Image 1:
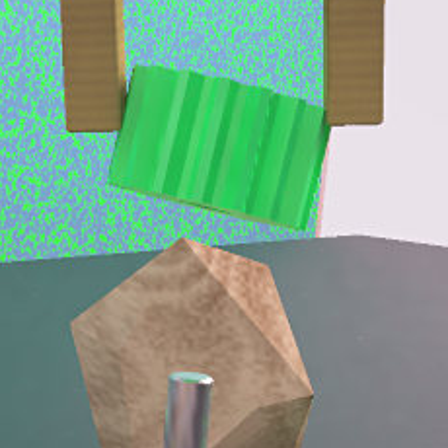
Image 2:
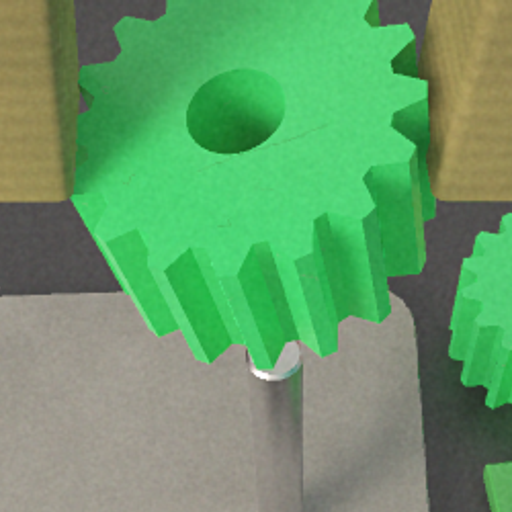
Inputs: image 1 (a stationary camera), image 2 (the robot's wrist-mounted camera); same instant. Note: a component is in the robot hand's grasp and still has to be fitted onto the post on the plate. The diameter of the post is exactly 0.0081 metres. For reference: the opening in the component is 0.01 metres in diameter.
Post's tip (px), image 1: [191, 375]

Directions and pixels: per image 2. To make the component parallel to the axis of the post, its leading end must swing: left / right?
Left

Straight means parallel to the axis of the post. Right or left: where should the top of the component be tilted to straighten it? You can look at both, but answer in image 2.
right
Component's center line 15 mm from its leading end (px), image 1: [226, 123]

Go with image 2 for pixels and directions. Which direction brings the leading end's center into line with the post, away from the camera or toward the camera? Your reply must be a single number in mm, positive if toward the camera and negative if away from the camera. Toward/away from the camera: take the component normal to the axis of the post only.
-2.2

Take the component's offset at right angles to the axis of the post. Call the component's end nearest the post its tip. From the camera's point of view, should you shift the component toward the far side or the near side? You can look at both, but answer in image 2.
The far side

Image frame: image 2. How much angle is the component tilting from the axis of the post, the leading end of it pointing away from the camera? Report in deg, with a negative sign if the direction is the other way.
7

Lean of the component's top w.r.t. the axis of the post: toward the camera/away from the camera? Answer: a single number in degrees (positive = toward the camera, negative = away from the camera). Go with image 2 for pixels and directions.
7
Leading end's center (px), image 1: [205, 207]
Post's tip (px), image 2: [274, 353]
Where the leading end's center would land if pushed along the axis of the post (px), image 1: [191, 373]
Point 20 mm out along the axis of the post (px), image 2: [271, 263]
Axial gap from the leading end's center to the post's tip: 30.1 mm
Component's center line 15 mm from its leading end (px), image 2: [246, 145]
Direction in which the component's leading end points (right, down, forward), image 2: [0.26, 0.33, 0.91]
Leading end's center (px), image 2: [270, 224]
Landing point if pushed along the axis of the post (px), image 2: [275, 367]
